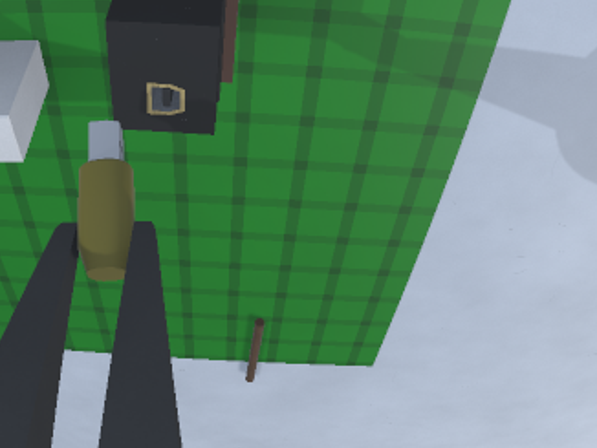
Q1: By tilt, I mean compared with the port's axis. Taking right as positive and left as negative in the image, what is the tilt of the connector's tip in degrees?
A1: -10°

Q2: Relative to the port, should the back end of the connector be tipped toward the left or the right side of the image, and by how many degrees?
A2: Toward the left side, 10 degrees

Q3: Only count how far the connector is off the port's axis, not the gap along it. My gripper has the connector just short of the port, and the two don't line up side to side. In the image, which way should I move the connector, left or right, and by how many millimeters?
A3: Right, 13.4 mm

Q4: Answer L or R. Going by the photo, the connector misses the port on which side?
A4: L

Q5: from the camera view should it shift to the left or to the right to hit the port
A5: to the right

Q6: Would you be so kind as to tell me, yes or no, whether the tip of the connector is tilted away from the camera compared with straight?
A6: No
